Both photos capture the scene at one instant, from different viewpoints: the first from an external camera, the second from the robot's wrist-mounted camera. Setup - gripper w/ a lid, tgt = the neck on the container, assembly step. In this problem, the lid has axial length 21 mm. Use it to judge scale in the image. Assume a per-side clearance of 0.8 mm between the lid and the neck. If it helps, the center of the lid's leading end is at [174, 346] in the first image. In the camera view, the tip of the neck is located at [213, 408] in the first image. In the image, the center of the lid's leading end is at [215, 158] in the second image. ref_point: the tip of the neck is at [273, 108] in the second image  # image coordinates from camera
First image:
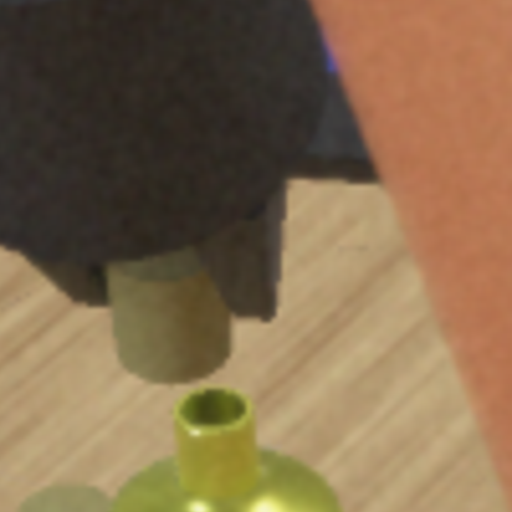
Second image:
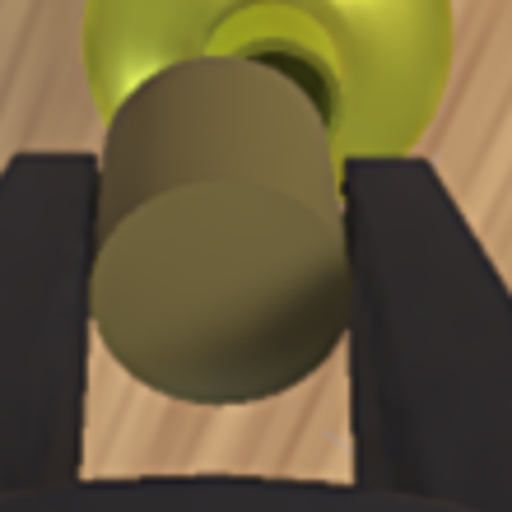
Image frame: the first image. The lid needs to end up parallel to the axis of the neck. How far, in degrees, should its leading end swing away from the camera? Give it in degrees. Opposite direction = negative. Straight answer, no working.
-8
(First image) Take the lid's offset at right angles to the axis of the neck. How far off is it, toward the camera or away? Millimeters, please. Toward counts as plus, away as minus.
-0.9 mm
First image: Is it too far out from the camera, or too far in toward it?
Too far out from the camera, 0.9 mm.
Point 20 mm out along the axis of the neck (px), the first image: [202, 300]
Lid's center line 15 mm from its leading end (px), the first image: [166, 272]
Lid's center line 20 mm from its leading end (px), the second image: [221, 289]
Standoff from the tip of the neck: 11.6 mm
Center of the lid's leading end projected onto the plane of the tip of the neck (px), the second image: [216, 114]
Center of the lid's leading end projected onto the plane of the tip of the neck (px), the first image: [181, 408]
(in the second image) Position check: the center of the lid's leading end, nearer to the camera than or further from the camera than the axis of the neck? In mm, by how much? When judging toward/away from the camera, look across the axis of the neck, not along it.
Further, 0.4 mm
